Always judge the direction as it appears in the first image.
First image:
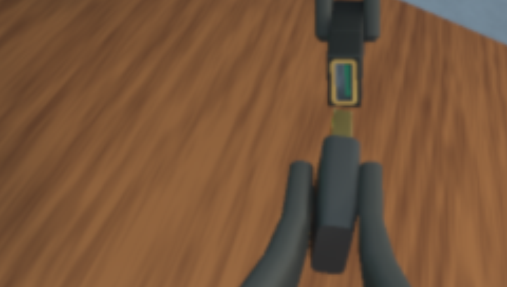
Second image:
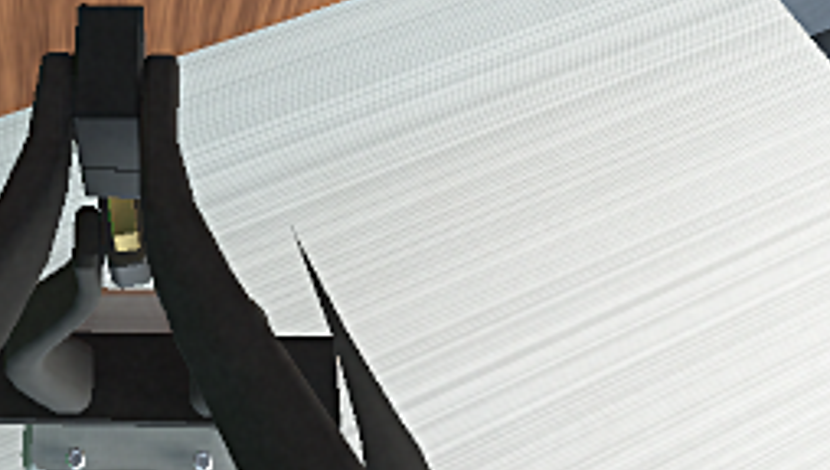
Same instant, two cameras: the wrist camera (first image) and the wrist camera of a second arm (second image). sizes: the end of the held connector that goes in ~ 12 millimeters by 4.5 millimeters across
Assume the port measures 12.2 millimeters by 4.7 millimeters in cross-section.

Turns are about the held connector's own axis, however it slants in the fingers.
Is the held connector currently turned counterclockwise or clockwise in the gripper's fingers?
clockwise
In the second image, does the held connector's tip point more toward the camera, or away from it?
toward
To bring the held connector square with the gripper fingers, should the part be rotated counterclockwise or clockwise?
counterclockwise
